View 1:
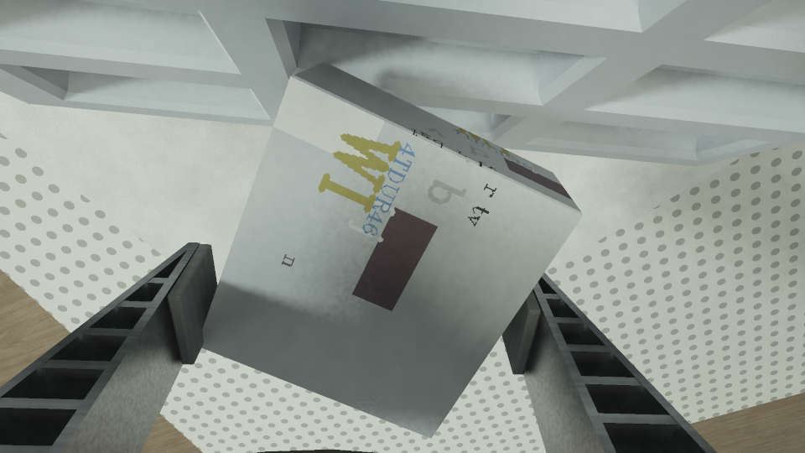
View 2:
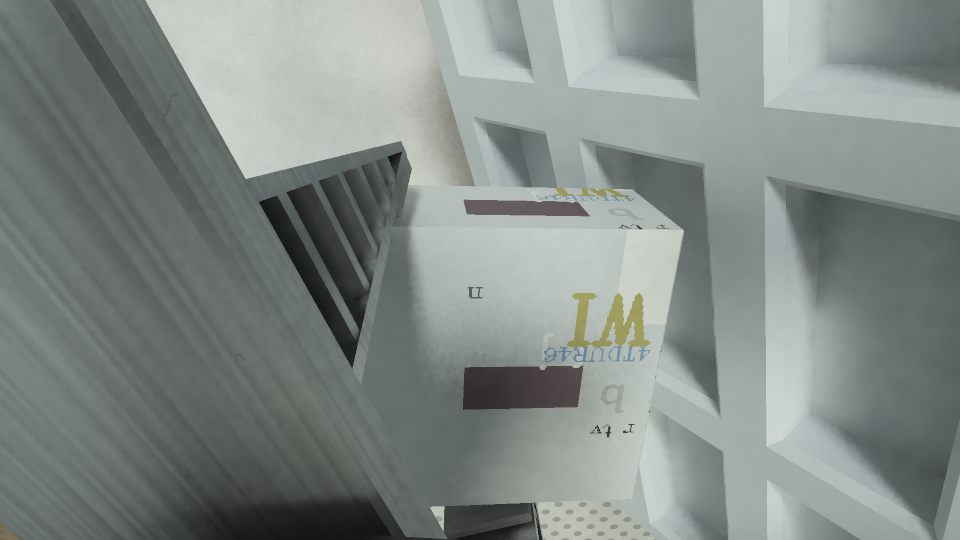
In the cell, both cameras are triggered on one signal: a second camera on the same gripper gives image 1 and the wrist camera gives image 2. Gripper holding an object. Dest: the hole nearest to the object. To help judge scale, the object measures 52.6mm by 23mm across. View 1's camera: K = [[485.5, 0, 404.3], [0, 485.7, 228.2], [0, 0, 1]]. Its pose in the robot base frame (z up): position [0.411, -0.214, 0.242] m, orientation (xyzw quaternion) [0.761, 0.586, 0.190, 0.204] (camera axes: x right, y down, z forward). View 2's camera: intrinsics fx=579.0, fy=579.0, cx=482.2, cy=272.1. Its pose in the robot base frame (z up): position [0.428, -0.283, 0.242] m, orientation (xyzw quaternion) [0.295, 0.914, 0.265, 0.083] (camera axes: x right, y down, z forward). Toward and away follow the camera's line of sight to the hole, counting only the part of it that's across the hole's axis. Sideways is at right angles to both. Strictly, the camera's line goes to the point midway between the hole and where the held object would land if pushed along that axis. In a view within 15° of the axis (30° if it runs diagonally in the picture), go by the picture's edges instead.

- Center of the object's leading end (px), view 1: (442, 130)
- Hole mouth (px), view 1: (429, 69)
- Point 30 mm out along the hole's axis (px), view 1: (418, 220)
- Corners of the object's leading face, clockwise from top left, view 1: (291, 74), (323, 60), (553, 172), (584, 213)
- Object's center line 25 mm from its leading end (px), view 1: (387, 241)
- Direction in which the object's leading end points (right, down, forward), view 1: [0.42, -0.82, -0.39]
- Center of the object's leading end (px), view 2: (633, 343)
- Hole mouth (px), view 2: (652, 283)
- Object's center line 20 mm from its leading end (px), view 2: (527, 344)
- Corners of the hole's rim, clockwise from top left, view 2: (587, 148), (694, 172), (712, 408), (624, 356)
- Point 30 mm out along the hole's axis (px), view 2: (539, 363)
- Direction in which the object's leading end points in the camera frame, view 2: [0.99, 0.00, 0.11]
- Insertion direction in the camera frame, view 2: [0.80, -0.48, 0.36]
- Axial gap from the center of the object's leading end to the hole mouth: 13.9 mm
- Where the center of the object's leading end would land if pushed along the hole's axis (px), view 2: (683, 306)
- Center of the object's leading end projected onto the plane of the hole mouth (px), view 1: (447, 56)
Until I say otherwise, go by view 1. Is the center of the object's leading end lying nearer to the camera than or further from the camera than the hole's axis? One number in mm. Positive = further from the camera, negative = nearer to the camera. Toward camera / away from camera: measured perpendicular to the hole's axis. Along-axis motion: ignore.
-7.2
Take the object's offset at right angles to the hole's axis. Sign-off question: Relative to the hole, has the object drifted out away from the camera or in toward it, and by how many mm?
In toward the camera, 7.2 mm
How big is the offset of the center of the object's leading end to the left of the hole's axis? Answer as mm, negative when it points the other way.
-3.4
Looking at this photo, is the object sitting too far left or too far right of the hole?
It's sitting too far right.
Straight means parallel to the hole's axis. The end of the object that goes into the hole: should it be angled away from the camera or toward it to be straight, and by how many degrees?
Away from the camera, 26°
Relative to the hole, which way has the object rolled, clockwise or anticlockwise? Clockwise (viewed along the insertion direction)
Anticlockwise
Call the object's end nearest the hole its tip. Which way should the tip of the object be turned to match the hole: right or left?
Left
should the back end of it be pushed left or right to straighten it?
right
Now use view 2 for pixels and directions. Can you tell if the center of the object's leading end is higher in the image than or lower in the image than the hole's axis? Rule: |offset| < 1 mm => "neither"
Lower
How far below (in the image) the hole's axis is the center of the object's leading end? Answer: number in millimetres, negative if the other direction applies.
7.1
